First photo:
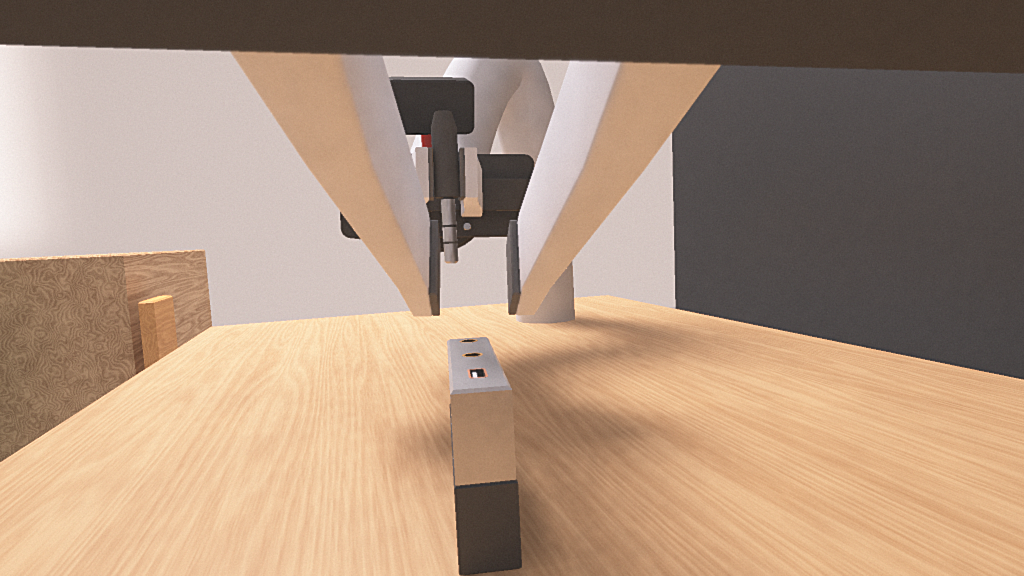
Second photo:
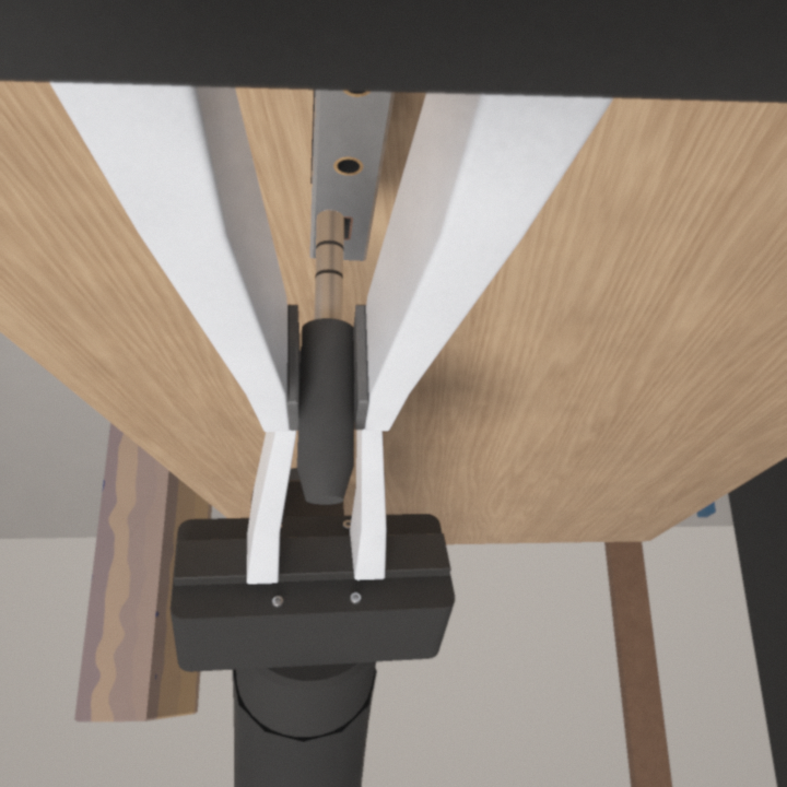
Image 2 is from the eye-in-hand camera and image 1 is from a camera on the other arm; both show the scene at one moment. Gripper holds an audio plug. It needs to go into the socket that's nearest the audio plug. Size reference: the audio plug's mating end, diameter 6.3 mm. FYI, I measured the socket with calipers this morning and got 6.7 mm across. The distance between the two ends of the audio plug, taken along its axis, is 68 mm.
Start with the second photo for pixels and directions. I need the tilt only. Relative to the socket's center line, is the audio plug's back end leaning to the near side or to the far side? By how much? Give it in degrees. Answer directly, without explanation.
1° to the near side

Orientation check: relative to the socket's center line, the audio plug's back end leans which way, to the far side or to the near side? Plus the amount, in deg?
1° to the near side

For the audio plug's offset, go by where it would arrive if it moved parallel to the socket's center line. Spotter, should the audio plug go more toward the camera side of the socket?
Yes

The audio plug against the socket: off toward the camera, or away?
away

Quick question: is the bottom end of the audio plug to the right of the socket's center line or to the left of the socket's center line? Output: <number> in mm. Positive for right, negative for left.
-6.1

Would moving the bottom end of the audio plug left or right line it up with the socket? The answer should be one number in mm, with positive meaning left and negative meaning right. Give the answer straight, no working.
-6.1

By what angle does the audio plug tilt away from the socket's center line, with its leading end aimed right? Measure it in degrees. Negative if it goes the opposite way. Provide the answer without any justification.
0

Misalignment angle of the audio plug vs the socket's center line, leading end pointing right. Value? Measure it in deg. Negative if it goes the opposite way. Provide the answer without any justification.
0
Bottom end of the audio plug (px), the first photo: (451, 263)
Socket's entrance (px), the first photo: (468, 340)
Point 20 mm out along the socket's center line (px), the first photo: (466, 298)
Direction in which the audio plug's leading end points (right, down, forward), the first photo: [0.05, 1.00, 0.07]
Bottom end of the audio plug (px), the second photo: (330, 214)
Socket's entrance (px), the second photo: (357, 84)
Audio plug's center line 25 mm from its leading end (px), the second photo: (328, 309)
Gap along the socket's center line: 36.8 mm
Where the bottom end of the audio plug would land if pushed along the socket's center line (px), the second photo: (332, 88)
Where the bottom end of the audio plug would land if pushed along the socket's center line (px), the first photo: (456, 342)

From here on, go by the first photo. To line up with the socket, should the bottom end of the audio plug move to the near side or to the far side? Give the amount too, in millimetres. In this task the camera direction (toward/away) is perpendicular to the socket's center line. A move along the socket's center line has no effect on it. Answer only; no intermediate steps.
2.2 mm to the far side

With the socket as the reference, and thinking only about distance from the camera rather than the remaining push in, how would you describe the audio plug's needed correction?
Further from the camera
